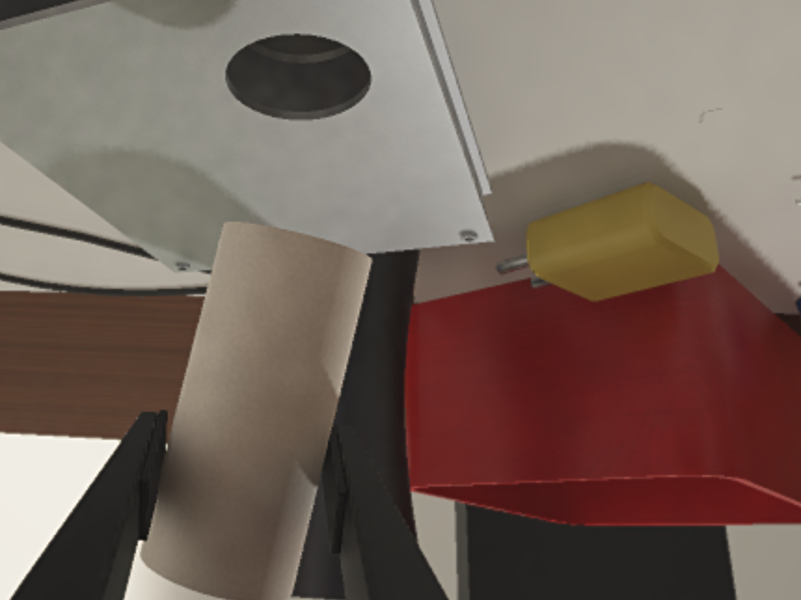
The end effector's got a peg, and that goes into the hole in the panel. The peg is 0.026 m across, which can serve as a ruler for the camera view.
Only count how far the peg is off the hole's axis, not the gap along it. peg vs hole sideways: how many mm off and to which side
1.3 mm, right
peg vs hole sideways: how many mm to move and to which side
1.3 mm, left
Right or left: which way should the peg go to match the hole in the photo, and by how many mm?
Left, 1.3 mm
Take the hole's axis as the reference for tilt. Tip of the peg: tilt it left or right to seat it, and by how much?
Left by 11°
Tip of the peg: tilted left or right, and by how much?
Right by 11°
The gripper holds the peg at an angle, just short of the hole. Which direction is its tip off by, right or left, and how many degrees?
Right, 11 degrees
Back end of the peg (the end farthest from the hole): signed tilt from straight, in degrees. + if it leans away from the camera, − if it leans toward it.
16°
